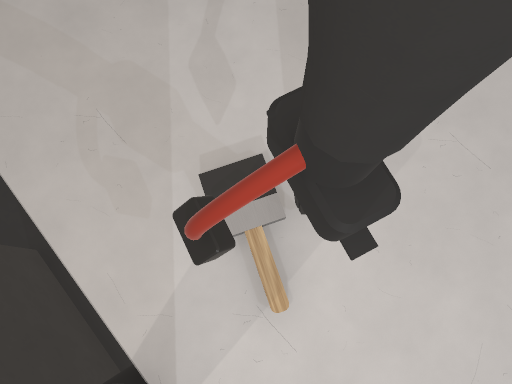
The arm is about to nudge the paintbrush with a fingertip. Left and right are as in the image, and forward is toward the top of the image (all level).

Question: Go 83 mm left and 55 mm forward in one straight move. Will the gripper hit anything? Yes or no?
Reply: Yes
